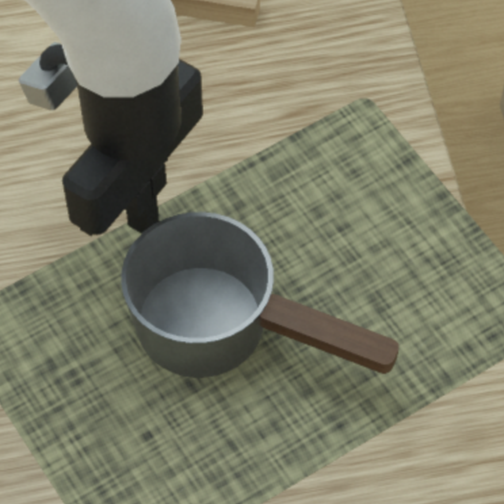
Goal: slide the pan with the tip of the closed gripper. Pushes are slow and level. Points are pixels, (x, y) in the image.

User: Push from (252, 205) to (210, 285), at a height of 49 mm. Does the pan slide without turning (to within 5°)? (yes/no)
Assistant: yes
